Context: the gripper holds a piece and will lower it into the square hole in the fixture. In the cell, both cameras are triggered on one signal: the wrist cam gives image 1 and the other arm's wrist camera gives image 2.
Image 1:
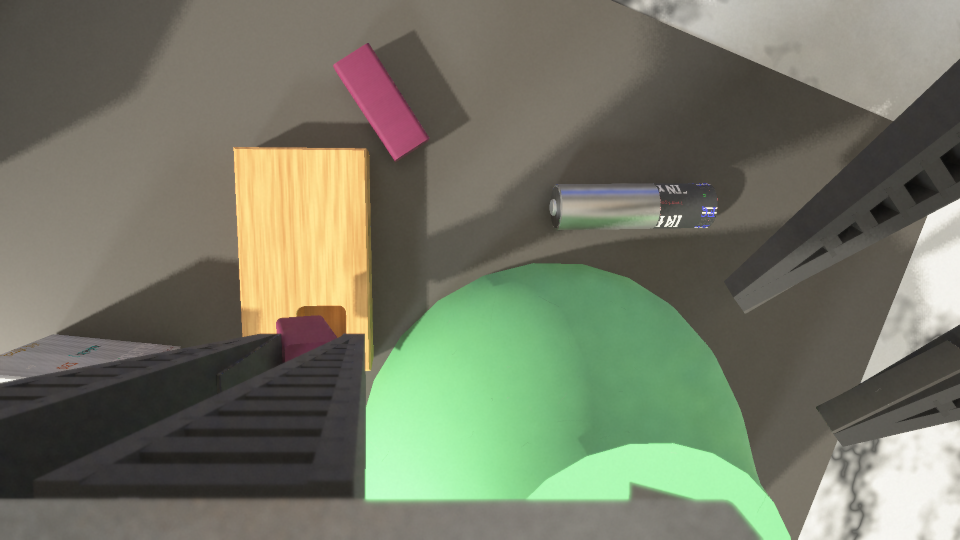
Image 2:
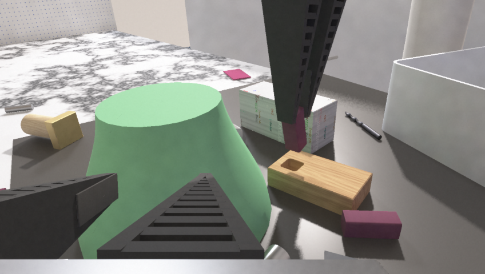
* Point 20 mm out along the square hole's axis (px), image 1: (312, 345)
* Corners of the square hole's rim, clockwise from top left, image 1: (296, 306), (345, 305), (347, 351), (298, 353)
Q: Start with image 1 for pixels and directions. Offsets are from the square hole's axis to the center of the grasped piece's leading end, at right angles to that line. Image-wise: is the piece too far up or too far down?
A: Too far up
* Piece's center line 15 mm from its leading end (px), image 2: (294, 129)
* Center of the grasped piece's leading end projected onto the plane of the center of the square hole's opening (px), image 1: (309, 327)
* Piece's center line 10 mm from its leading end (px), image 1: (304, 347)
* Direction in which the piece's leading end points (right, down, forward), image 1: [-0.37, -0.11, 0.92]
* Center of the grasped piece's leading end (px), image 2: (296, 145)
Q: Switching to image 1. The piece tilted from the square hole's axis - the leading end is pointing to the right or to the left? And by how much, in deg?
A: Left, 14°
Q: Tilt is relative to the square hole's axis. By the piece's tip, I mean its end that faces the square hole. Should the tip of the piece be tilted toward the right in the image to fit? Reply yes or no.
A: yes
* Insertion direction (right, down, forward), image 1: [-0.13, -0.12, 0.99]
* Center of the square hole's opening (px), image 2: (292, 164)
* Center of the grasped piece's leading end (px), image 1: (300, 339)
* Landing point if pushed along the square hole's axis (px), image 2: (295, 162)
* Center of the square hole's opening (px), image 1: (322, 329)
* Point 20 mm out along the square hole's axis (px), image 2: (293, 140)
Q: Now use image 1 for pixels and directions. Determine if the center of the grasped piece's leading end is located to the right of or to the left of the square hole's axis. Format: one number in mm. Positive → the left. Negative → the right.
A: 4
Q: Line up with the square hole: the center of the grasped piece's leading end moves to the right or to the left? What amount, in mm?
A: Right, 4 mm
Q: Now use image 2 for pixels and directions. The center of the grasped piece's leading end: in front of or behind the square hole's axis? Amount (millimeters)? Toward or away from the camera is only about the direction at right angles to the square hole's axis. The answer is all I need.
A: Behind, 3 mm
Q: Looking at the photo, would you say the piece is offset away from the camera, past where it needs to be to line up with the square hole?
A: Yes
